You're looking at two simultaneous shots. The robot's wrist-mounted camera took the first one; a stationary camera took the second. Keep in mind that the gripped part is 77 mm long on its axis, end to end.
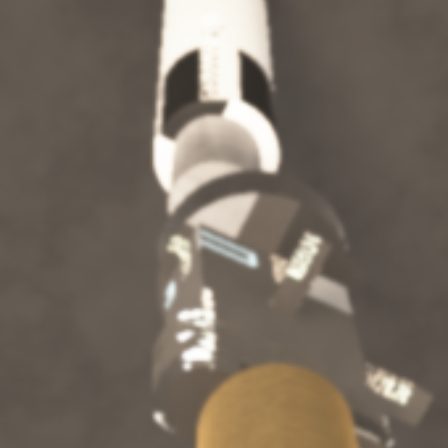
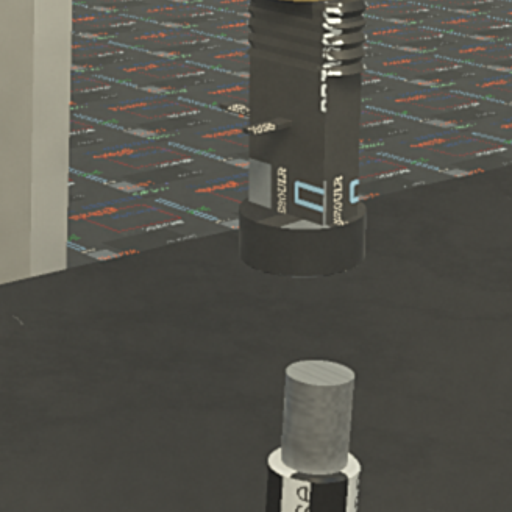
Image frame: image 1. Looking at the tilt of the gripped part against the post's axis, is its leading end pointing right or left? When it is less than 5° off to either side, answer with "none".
none

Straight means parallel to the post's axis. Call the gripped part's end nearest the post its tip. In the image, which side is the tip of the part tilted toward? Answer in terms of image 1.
Left

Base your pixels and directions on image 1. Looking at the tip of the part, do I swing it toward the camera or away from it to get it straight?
Toward

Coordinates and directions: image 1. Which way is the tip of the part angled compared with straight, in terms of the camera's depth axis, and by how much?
Away from the camera, 3°

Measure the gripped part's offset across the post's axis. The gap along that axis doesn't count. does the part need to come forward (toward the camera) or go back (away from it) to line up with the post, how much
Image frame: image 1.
back, 2.4 mm

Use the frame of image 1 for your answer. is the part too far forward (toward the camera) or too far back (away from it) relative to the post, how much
too far forward, 2.4 mm
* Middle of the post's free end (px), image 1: [216, 206]
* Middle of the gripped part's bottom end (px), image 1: [252, 259]
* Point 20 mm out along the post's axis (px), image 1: [217, 272]
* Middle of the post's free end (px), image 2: [320, 372]
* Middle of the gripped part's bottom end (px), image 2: [301, 255]
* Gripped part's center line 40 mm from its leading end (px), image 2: [305, 28]
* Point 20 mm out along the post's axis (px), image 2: [327, 265]
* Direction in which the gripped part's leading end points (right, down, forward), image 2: [0.02, 0.94, 0.33]
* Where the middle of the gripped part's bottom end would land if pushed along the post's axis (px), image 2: [293, 373]
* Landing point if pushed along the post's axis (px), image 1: [249, 187]
